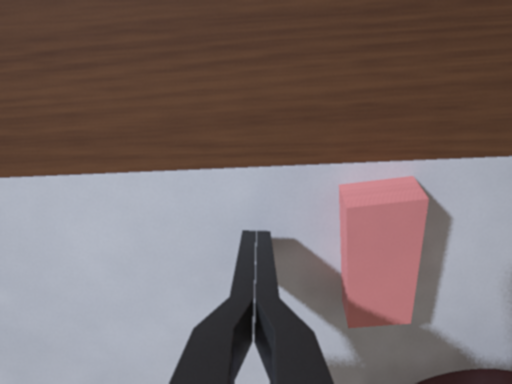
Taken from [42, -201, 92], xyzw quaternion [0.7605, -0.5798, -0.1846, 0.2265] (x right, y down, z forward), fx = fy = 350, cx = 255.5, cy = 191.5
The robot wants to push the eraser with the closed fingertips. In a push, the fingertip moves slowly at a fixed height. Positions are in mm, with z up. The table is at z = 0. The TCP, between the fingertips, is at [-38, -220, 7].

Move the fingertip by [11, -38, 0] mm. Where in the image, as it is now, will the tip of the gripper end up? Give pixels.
[375, 253]

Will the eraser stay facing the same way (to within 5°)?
No.
